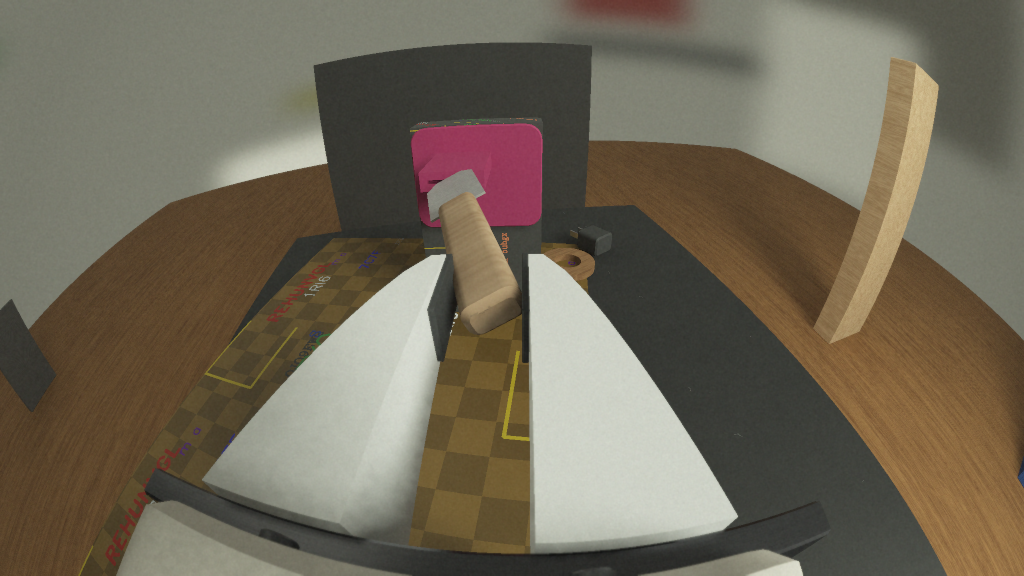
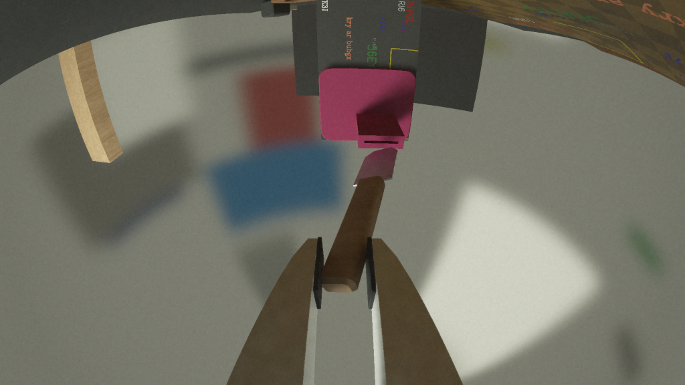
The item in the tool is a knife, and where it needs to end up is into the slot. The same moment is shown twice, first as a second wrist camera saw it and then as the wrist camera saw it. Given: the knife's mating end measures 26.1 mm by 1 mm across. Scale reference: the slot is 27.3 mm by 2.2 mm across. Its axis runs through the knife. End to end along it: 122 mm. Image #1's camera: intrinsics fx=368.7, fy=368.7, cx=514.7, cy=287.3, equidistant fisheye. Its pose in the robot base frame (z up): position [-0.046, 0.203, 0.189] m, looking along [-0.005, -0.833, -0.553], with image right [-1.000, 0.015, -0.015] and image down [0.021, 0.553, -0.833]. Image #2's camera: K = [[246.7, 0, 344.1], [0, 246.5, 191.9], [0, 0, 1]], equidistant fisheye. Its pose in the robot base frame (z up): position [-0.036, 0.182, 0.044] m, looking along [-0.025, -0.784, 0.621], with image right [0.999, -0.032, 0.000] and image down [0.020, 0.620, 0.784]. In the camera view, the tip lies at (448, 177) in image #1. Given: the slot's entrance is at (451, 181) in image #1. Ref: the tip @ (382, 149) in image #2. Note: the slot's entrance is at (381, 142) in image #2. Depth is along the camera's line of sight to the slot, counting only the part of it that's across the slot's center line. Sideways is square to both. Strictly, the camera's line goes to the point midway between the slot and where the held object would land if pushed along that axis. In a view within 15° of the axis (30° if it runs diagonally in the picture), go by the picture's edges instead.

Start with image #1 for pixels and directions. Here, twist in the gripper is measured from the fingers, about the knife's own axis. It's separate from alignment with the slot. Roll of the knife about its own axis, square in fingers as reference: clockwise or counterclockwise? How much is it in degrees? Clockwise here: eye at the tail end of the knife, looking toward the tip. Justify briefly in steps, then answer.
Across its tip, its midline runs from (436, 184) to (459, 171)
Square in the fingers, that would run from (435, 179) to (461, 176)
So it's rolled about 23° counterclockwise
=> counterclockwise, 23°
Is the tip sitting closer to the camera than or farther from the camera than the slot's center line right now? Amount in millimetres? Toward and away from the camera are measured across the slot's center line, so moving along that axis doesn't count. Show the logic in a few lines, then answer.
Image #1: tip at (448, 177), slot at (451, 181)
Image #2: tip at (382, 149), slot at (381, 142)
Let g be the gap along the axis, d the offset away from image #1's camera, and s the offset to the right in image #1
s ≈ -2.5 mm
In image #1 it looks -0.7 mm out along the axis: 0.34 g + 0.94 d + 0.02 s = -0.7
In image #2 it looks 5.7 mm out along the axis: 0.47 g - 0.53 d - 0.71 s = 5.7
Solving: g = 5.4 mm, d = -2.6 mm
=> closer, 2.6 mm
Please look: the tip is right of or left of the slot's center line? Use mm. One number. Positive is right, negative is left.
-2.5
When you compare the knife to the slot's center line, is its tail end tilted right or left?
right
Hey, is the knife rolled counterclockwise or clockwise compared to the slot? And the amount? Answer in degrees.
counterclockwise, 24°
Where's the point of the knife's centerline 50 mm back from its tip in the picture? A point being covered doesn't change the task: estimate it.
(459, 210)
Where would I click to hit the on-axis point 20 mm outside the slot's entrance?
(444, 192)
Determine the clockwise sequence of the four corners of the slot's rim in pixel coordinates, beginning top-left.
(427, 180), (475, 178), (476, 182), (427, 184)
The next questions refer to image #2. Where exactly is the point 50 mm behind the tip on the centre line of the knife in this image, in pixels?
(370, 186)
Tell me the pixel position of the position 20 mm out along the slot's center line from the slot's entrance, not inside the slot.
(385, 154)
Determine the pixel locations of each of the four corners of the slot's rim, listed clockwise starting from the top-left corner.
(364, 140), (398, 141), (398, 143), (364, 143)
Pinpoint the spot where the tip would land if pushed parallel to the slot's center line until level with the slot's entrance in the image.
(381, 146)
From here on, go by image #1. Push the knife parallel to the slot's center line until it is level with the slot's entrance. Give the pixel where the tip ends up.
(450, 175)
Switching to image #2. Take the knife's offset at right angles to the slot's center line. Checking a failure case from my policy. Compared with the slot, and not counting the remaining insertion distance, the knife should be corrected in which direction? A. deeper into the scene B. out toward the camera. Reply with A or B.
B
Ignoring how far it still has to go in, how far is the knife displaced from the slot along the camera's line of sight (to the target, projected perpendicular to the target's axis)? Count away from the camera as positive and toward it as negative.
+3.6 mm
